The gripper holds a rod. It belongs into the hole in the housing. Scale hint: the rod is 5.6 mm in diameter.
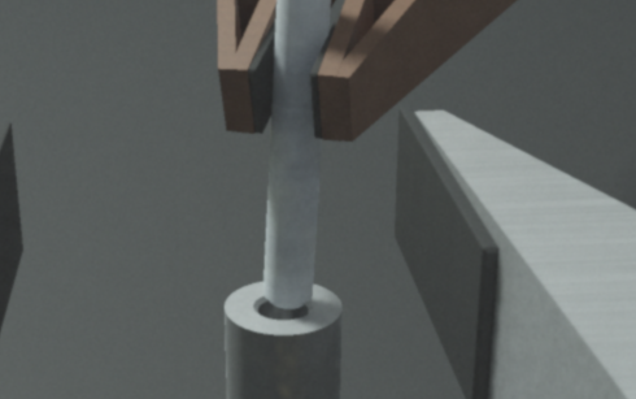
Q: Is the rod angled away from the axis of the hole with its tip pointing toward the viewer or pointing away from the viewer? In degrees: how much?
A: toward, 4.4°
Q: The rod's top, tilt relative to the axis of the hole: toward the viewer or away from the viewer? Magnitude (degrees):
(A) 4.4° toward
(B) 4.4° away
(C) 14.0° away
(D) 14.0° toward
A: B
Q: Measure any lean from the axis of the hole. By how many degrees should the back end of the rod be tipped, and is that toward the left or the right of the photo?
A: 2.9°, toward the left.
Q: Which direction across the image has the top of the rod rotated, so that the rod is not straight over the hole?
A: Right
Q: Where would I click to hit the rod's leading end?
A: (287, 302)
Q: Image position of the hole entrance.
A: (283, 306)
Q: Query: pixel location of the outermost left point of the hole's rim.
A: (257, 306)
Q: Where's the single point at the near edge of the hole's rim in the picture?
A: (283, 318)
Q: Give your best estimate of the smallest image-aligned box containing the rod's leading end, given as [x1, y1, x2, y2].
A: [271, 296, 303, 308]
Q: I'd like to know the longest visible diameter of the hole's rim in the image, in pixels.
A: 51 px
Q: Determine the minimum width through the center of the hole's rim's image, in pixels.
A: 24 px
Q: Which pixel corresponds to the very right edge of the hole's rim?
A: (308, 306)
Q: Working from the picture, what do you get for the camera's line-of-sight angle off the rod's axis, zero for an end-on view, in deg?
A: 66.9°
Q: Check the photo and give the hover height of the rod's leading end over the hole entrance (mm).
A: 0.3 mm
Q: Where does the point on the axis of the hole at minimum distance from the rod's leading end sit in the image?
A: (283, 303)
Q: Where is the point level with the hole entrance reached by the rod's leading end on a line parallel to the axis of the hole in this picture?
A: (287, 304)
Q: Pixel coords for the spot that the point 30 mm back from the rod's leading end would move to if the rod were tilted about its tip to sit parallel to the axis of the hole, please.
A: (287, 47)
